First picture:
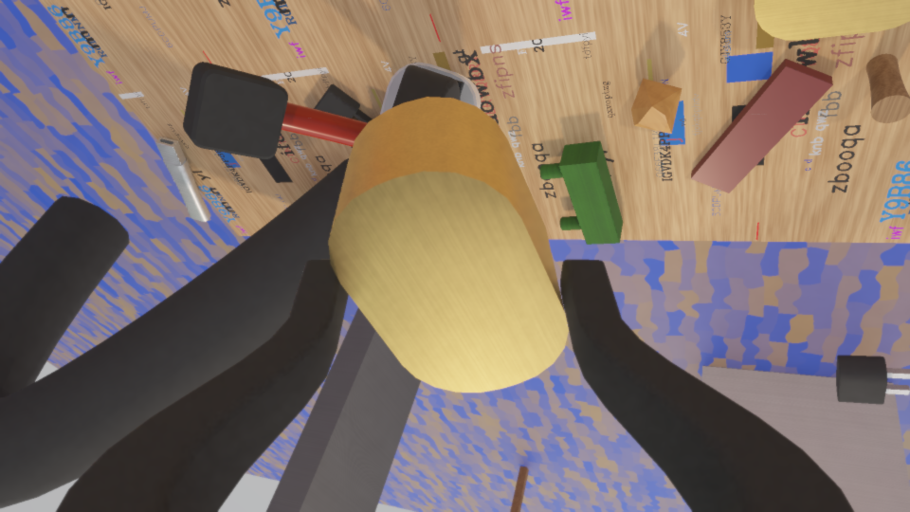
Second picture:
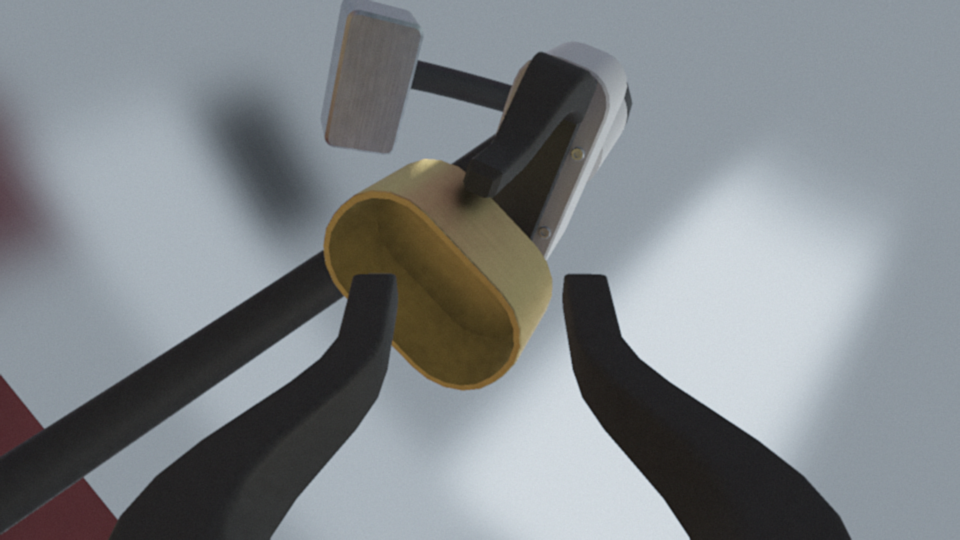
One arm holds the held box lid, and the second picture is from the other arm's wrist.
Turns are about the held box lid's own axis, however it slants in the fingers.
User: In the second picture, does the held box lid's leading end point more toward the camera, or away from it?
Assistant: toward
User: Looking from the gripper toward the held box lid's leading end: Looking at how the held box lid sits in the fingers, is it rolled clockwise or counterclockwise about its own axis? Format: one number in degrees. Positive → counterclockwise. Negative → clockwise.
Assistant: +24
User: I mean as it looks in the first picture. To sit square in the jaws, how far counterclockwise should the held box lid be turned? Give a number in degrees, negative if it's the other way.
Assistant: -24
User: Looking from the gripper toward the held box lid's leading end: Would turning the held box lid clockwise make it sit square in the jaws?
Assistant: yes
